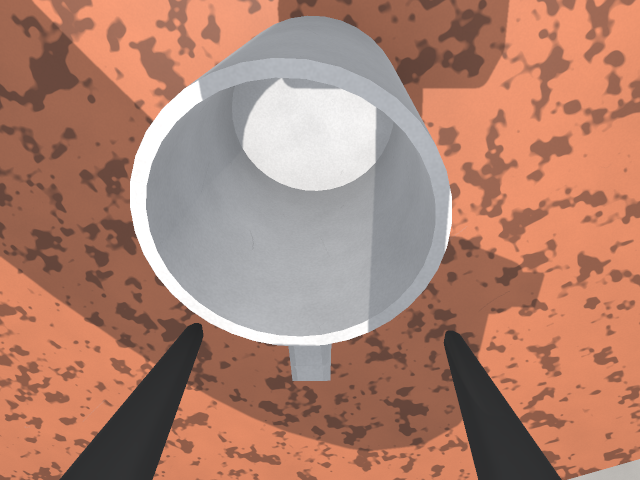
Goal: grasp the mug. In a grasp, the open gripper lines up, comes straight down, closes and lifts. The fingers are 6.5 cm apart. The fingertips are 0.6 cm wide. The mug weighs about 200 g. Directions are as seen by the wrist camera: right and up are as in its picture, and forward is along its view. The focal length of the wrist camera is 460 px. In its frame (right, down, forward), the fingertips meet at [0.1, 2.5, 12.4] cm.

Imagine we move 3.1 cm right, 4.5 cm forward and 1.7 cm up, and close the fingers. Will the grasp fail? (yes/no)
yes

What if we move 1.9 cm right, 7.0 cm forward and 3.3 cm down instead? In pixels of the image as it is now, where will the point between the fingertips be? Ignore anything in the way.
[366, 378]

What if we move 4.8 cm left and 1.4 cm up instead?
[144, 281]

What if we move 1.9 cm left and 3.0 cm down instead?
[250, 444]

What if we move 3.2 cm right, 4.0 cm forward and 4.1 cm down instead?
[411, 425]
